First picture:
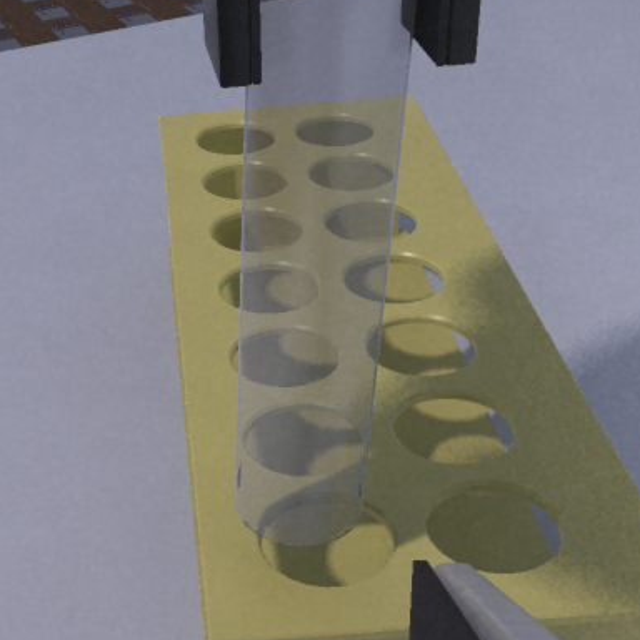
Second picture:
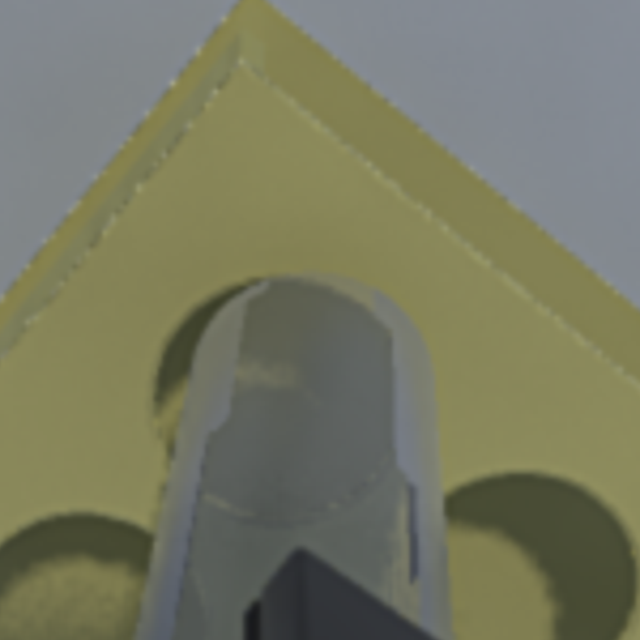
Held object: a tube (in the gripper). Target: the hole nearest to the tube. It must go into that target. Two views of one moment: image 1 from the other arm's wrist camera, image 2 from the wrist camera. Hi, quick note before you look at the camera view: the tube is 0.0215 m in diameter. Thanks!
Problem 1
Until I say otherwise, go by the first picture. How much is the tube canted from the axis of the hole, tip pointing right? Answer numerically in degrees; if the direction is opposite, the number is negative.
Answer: -3
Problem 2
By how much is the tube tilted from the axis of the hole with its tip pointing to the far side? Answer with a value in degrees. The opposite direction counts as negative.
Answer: -1
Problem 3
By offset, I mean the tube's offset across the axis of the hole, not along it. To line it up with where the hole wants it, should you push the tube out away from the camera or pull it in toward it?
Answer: Push out
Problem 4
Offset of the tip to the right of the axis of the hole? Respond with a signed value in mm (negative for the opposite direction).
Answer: -5
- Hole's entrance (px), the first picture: (327, 537)
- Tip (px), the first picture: (297, 507)
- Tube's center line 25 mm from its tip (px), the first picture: (305, 386)
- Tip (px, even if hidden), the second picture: (312, 386)
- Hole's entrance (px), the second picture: (278, 404)
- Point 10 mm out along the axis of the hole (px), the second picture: (277, 439)
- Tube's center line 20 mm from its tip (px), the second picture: (306, 469)
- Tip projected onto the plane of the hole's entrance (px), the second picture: (311, 361)
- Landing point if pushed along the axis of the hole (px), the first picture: (297, 540)
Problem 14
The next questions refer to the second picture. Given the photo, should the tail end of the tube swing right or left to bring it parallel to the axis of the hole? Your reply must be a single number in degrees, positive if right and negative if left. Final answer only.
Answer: 2
